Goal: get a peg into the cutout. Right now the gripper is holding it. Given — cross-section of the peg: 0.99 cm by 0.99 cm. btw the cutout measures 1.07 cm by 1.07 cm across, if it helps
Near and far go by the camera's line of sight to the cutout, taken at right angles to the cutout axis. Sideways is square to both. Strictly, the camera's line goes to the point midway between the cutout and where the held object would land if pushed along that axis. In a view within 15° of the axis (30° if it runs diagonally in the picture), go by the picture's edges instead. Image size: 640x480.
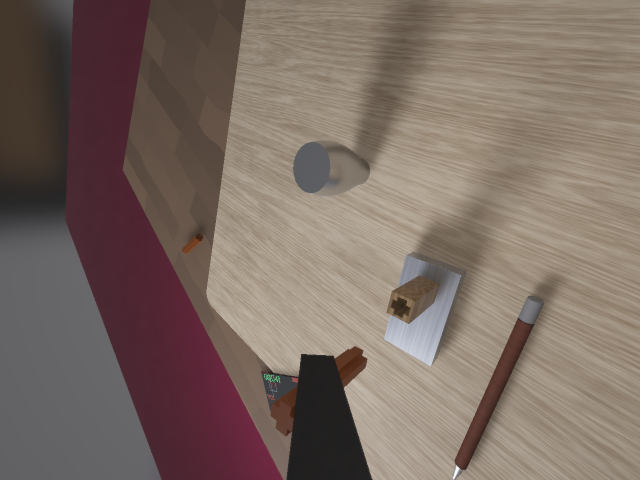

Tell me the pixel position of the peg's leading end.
(356, 358)

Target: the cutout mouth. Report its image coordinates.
(400, 307)

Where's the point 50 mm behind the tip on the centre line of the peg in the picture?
(284, 417)

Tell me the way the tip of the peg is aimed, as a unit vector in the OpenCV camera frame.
[0.55, -0.03, 0.83]

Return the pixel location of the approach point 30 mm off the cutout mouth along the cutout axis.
(373, 326)

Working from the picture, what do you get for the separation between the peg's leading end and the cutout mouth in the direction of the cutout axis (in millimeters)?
44.2 mm

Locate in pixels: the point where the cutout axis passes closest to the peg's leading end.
(356, 337)

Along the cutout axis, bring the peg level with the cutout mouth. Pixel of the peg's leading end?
(399, 323)

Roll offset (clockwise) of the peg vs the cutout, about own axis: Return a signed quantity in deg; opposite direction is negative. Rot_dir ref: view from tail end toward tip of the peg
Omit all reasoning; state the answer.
-4

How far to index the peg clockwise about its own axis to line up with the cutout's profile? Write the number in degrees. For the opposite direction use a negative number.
+4

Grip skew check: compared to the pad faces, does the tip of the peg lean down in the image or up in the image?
down

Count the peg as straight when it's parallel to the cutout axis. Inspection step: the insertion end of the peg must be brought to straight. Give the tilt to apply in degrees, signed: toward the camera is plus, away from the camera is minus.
9°

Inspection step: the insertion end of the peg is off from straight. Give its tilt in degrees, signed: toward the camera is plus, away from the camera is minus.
-9°

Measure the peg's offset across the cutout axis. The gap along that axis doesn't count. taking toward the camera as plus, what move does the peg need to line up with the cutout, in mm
+6.9 mm
